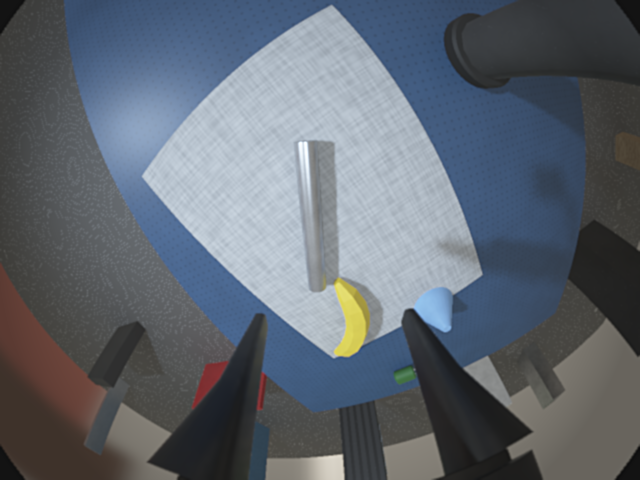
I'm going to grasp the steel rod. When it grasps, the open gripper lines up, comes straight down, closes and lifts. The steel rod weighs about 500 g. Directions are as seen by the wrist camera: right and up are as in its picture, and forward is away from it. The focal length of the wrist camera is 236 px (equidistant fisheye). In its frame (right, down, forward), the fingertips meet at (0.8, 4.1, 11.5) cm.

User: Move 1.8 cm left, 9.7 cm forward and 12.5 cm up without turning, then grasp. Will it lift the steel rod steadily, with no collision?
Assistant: No.
